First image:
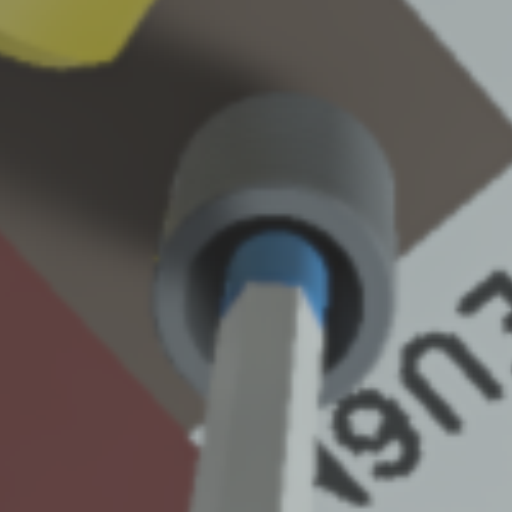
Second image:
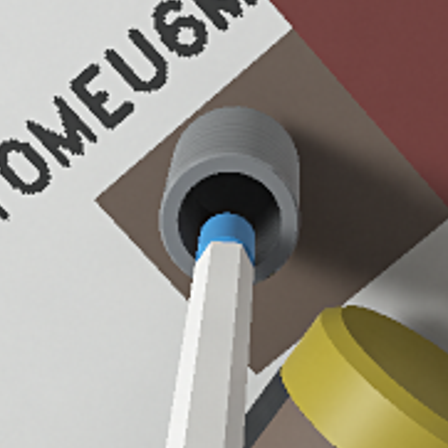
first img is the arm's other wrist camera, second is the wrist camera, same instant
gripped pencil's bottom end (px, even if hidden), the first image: (276, 276)
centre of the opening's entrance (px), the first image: (273, 302)
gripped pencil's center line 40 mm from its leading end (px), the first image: (257, 450)
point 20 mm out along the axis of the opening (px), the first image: (264, 384)
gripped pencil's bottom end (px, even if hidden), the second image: (227, 238)
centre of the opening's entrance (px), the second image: (229, 222)
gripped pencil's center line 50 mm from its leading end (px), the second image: (213, 364)
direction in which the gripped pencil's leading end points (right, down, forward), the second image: [0.00, -0.35, 0.94]
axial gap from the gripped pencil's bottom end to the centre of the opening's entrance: 0.2 mm
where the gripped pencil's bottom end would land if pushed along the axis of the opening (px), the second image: (227, 237)
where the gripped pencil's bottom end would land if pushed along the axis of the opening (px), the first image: (276, 275)
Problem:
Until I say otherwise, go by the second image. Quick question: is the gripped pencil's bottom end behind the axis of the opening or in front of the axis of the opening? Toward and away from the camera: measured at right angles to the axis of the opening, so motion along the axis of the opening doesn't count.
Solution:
behind
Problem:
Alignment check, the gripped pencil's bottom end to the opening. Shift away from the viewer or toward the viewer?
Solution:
toward
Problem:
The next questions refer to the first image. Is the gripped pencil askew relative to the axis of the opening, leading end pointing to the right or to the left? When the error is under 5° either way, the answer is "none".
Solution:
none
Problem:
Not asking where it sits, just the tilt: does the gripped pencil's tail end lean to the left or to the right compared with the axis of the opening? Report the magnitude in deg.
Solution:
0°
